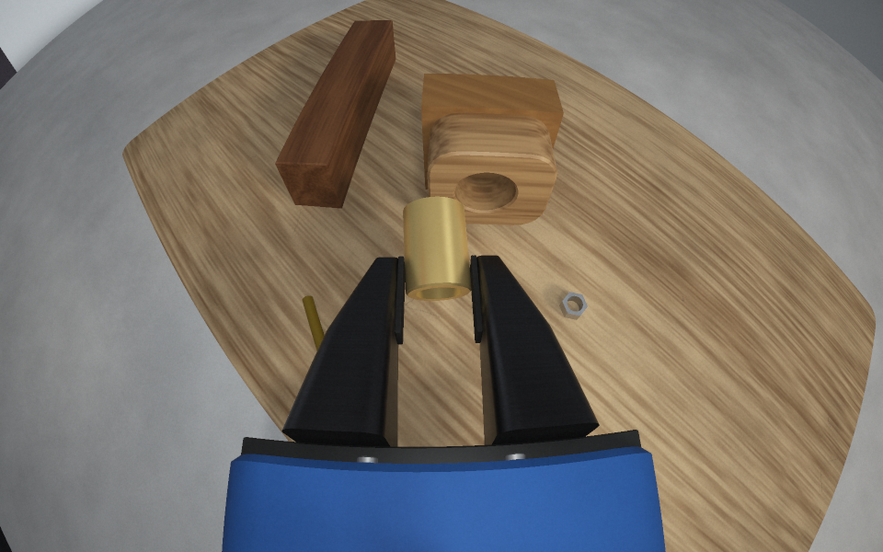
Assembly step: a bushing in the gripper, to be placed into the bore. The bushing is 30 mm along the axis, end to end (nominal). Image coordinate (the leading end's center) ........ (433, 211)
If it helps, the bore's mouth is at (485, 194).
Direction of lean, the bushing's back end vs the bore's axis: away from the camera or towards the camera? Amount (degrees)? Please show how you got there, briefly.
If it were straight, the bushing would be seen about 54° from end-on
It's seen about 64° from end-on
Its back end leans 64 - 54 = 10° away from the camera, so its leading end points towards the camera
Final answer: Away, 10°
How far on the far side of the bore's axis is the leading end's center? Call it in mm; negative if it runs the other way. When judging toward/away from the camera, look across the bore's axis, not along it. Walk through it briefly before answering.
Leading end at (433, 211), bore at (485, 194)
Gap along the axis ≈ 15.2 mm
Pushed straight in, it lands at (435, 178)
Its miss has a component of 15.9 px towards the camera
Scale that way ≈ 1.64 px/mm
Offset = 15.9 / 1.64 = 9.7 mm
Final answer: -9.7
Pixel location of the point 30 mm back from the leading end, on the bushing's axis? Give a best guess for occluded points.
(438, 293)
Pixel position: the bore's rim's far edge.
(484, 211)
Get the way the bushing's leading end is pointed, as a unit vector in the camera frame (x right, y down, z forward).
[-0.07, -0.96, 0.29]
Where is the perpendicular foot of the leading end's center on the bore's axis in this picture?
(487, 226)
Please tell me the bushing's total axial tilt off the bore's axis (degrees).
11°
